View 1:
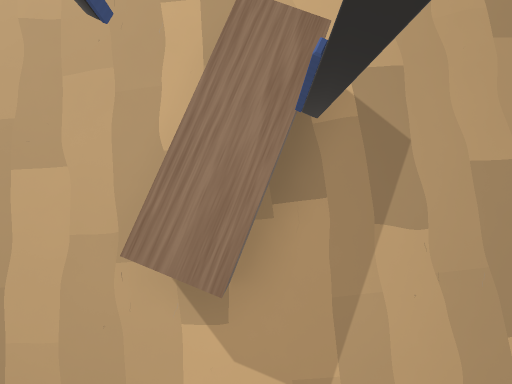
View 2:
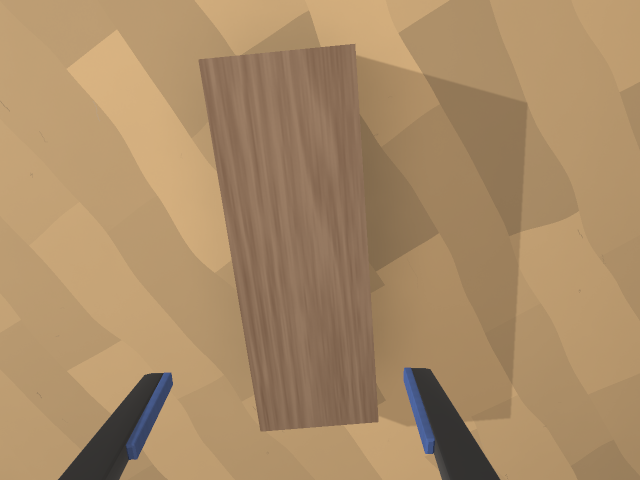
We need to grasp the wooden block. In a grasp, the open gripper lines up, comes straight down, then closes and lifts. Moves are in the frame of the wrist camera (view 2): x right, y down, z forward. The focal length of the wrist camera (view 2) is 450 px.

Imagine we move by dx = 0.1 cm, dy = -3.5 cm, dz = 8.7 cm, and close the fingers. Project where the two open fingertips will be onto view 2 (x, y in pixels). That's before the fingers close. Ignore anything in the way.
(232, 251) and (371, 248)

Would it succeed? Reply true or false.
true
